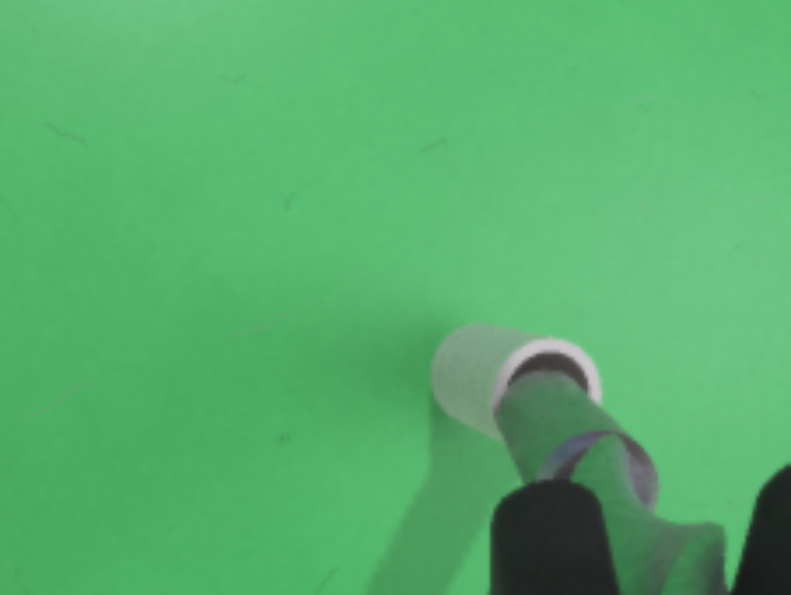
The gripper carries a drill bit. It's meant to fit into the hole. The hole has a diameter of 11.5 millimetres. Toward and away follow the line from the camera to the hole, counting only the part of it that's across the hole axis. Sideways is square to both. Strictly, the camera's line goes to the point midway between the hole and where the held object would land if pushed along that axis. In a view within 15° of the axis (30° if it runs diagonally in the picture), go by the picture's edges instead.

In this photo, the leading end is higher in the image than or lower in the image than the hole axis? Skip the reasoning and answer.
Lower

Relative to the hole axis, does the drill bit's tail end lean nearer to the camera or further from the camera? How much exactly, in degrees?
Nearer, 15°

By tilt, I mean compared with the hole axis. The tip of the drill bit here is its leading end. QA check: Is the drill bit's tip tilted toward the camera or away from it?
The tip is tilted 15° away from the camera.

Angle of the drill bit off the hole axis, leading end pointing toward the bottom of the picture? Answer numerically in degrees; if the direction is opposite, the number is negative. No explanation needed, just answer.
-7

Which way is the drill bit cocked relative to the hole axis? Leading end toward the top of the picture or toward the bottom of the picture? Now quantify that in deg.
Up, 7°

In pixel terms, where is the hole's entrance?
(547, 398)

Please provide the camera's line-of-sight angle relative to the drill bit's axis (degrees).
13°

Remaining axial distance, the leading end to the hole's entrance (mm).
1 mm

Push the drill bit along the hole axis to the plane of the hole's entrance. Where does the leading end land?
(537, 411)
